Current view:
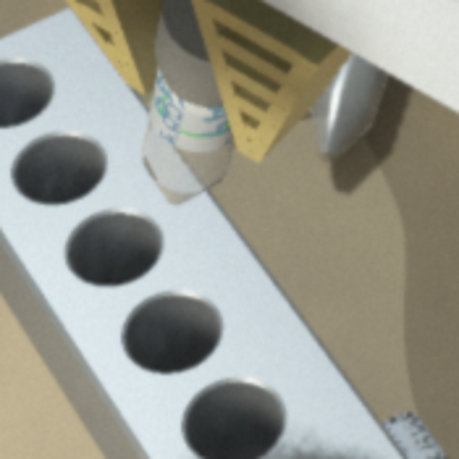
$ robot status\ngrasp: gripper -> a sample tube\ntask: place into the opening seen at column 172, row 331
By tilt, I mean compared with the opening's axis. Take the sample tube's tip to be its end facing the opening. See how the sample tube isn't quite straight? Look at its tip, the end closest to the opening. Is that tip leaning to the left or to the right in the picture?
Left
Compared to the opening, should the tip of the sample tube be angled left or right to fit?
Right.
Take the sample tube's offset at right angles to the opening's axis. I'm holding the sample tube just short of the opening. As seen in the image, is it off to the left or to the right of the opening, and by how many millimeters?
To the right, 5.9 mm
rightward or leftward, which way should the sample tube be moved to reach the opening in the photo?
leftward
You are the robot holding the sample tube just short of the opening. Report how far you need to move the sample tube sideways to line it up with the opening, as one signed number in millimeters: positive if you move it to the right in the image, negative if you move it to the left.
-5.9 mm
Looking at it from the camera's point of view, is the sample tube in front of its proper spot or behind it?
front
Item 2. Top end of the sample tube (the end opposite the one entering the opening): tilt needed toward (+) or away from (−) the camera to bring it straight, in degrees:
-9°
